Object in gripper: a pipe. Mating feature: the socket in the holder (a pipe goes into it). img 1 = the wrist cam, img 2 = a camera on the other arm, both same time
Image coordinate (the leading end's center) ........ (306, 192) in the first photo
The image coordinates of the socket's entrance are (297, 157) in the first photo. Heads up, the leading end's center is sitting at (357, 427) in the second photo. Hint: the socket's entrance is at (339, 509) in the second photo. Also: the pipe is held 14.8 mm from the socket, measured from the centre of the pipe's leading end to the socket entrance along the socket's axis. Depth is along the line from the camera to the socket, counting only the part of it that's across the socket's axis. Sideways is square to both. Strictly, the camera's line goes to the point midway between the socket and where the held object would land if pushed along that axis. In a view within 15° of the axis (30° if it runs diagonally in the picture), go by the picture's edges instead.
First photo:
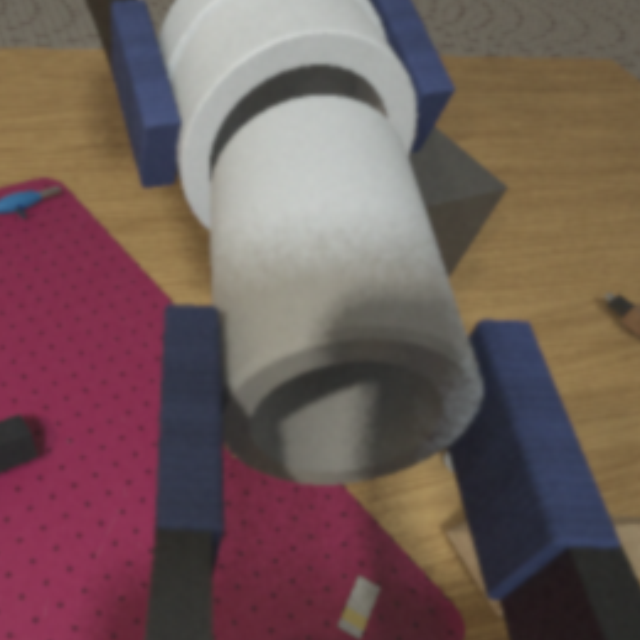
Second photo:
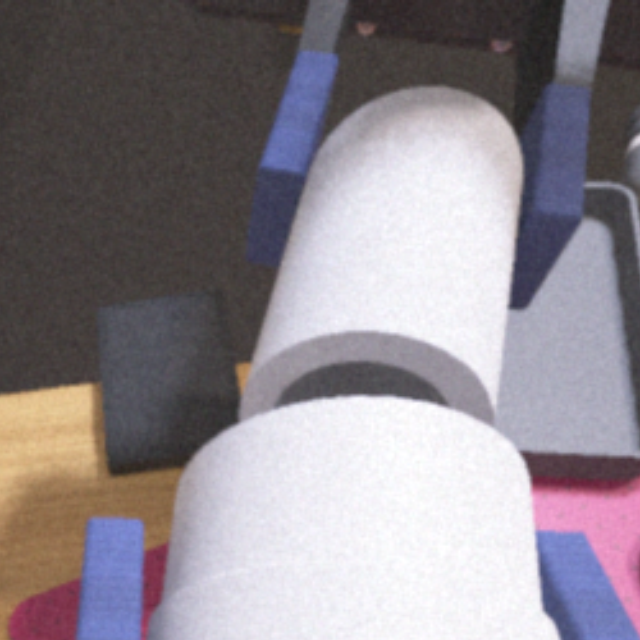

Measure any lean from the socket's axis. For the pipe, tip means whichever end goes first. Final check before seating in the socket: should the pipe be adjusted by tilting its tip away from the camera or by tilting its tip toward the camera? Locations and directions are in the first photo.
It should be adjusted by tilting its tip 4° toward the camera.
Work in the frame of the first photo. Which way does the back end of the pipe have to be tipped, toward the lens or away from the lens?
Away from the lens
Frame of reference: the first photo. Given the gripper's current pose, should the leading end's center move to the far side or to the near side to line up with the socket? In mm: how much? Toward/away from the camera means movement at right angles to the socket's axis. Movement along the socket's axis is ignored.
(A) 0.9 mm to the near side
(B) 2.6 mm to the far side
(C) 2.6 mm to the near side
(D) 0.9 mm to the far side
B
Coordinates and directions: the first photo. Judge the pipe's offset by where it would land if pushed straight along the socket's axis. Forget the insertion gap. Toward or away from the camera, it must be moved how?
Away from the camera
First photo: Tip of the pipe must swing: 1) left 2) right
1
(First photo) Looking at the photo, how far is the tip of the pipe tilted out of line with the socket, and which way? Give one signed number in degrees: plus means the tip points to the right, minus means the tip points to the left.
7°
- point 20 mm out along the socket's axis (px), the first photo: (321, 215)
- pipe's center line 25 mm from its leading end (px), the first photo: (320, 276)
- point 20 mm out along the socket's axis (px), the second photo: (342, 408)
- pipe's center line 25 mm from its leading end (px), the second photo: (381, 316)
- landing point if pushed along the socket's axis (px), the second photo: (356, 505)
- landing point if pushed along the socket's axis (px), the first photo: (289, 150)
